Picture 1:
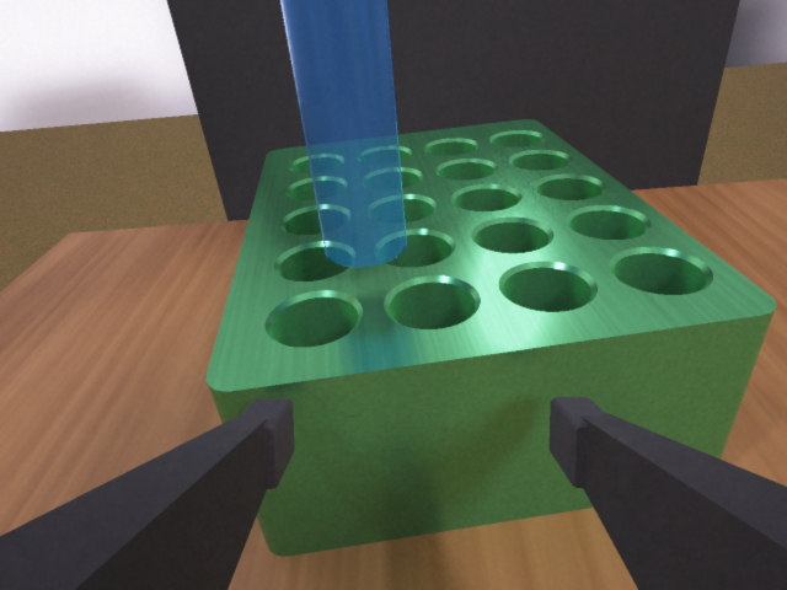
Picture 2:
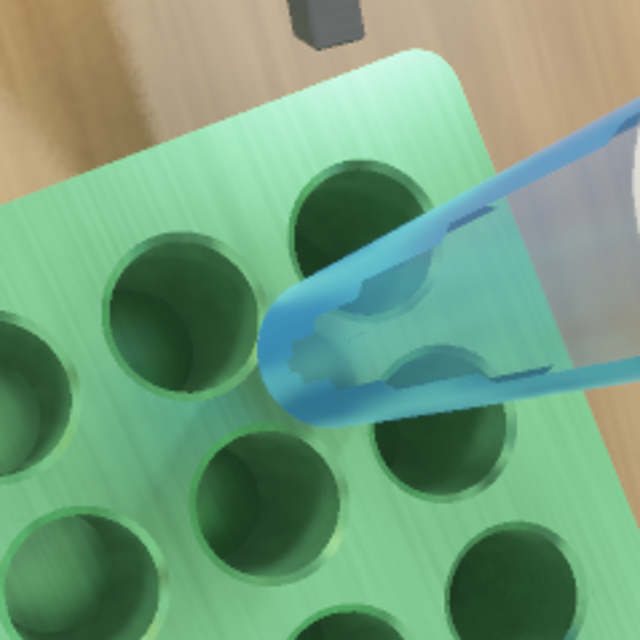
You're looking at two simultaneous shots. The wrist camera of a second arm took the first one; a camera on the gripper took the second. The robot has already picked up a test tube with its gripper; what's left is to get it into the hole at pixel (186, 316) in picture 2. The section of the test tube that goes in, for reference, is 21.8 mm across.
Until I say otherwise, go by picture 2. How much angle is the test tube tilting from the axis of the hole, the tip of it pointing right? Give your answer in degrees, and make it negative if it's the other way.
0
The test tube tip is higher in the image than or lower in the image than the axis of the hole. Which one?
lower
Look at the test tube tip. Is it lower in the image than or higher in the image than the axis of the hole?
lower
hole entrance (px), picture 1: x=431, y=300
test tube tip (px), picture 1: x=366, y=249
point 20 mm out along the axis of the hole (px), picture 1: x=427, y=230
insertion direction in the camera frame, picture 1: [0.09, 0.84, 0.54]
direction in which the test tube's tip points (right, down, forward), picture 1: [0.09, 0.84, 0.54]
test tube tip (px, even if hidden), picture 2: x=329, y=353
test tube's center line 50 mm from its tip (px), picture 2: x=445, y=314
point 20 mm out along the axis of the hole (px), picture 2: x=212, y=300
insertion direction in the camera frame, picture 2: [-0.33, -0.04, 0.94]
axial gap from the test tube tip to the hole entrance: 10 mm
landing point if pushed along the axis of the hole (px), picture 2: x=311, y=359
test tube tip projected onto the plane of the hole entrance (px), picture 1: x=370, y=282
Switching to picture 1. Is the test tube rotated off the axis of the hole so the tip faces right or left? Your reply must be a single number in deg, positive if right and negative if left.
0
